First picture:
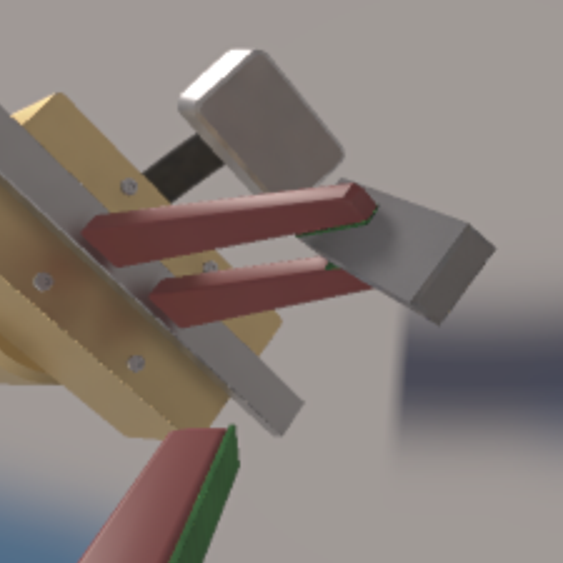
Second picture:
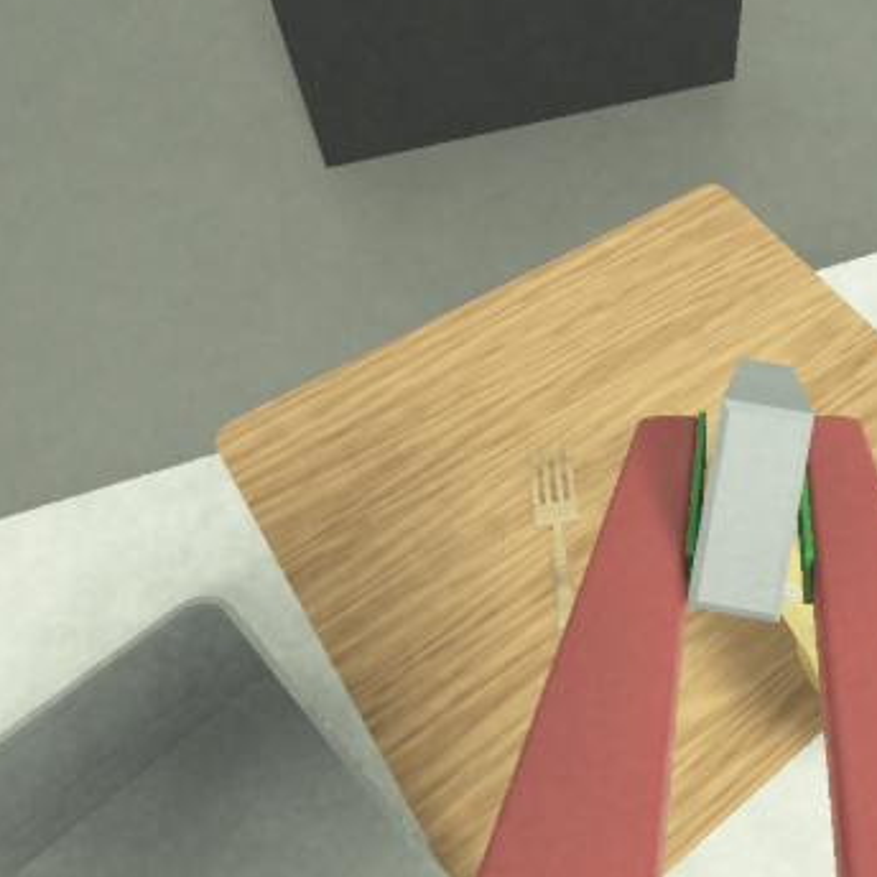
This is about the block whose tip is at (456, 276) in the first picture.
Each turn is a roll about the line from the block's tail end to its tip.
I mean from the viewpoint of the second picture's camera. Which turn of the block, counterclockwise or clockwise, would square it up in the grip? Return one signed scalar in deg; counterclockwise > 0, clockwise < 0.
9.6
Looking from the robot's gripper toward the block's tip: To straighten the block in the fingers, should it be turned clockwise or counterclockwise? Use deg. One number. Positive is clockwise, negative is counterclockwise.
-9.6
